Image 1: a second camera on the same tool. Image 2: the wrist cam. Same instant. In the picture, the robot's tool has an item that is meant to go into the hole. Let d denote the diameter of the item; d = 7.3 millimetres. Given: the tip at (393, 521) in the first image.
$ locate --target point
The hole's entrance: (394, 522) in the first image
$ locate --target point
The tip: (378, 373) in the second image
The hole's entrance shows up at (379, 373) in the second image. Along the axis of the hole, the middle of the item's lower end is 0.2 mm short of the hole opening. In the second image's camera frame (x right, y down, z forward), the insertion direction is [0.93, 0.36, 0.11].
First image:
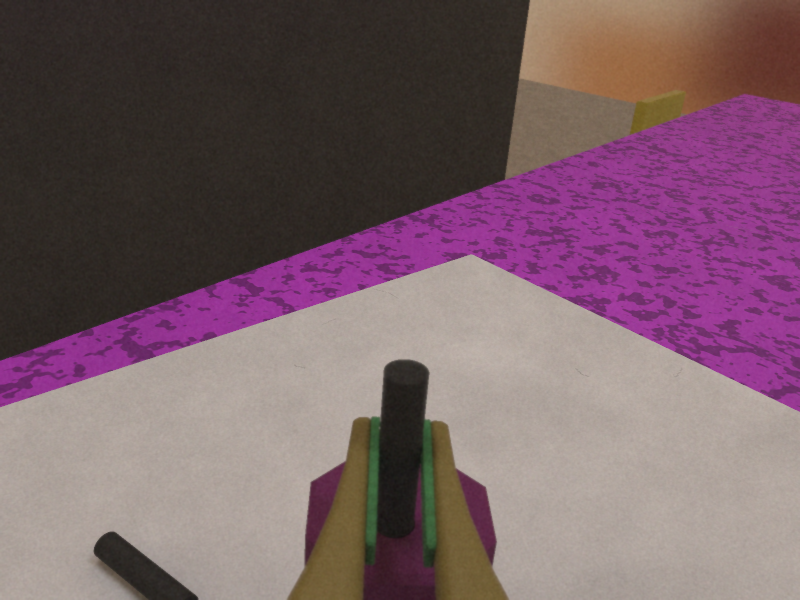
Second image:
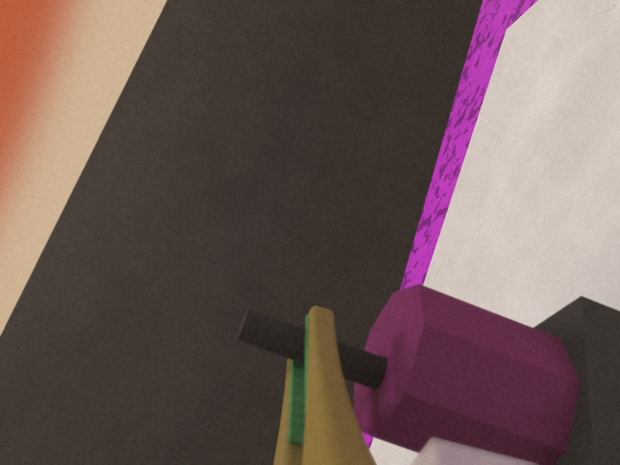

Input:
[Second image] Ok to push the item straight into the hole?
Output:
Yes. It's lined up and straight, so push it straight in.
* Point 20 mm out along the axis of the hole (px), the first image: (401, 434)
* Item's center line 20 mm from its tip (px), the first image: (401, 433)
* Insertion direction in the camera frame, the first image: [-0.07, 0.88, 0.46]
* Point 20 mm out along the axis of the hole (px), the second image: (296, 343)
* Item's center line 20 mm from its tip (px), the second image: (295, 343)
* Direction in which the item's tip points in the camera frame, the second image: [0.93, 0.36, 0.11]
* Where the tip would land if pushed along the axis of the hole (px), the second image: (379, 373)
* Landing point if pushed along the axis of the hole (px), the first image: (393, 522)

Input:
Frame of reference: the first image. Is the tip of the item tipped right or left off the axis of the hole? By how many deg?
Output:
0.1° right
